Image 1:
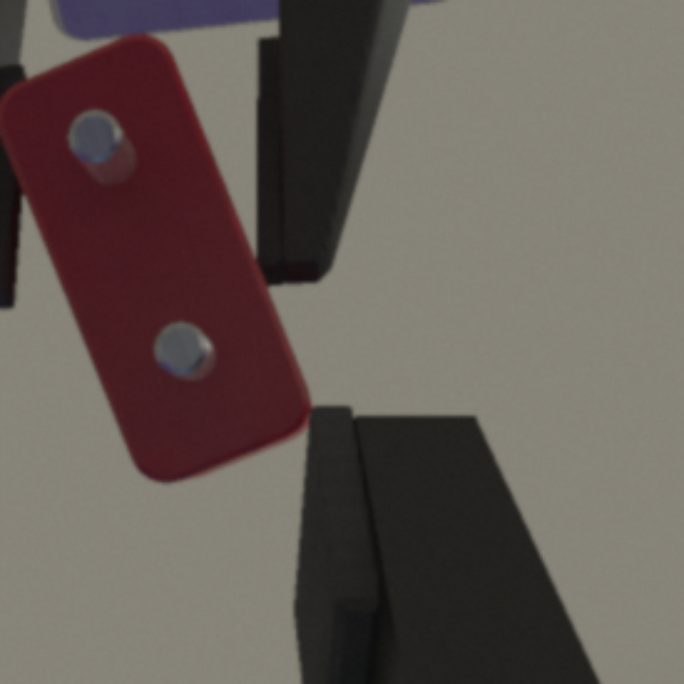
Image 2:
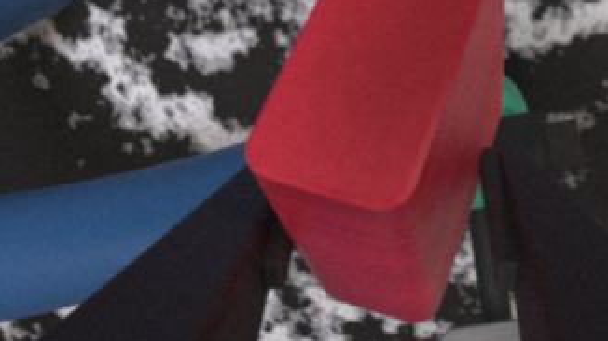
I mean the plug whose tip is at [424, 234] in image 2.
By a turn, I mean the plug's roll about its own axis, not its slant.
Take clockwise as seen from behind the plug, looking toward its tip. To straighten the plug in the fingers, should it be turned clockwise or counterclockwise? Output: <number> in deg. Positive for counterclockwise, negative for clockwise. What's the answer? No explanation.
+18.2
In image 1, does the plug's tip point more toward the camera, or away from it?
Toward
